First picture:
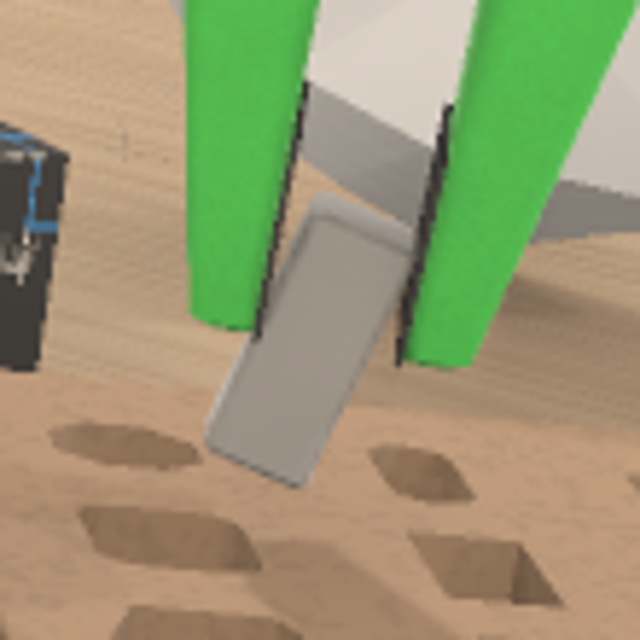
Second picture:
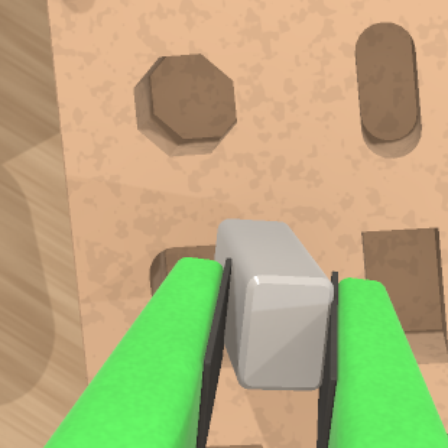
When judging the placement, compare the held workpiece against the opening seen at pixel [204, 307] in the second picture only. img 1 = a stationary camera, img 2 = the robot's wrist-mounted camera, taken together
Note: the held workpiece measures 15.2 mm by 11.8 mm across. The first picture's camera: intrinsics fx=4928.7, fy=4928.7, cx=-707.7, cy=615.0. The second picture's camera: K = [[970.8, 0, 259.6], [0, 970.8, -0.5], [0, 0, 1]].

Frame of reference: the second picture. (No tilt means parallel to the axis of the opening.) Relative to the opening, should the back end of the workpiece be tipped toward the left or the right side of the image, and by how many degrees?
Toward the left side, 15 degrees

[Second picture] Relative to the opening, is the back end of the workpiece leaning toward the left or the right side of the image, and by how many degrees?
Toward the right side, 15 degrees

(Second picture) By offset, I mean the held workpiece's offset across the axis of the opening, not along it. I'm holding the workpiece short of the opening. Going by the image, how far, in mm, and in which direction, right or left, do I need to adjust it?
4.6 mm, left

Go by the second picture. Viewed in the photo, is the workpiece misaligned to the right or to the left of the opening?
Right

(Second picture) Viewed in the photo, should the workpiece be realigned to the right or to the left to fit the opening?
Left

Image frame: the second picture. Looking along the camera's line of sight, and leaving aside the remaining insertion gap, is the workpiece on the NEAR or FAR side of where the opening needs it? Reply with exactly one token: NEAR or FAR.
NEAR

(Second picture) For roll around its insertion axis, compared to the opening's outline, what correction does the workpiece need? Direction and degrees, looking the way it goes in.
Counterclockwise 12°

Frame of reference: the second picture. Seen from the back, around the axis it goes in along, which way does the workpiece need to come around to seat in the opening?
Counterclockwise

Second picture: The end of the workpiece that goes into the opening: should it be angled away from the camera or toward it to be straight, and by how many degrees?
Toward the camera, 7°

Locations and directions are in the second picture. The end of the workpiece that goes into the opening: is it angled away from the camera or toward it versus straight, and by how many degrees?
Away from the camera, 7°
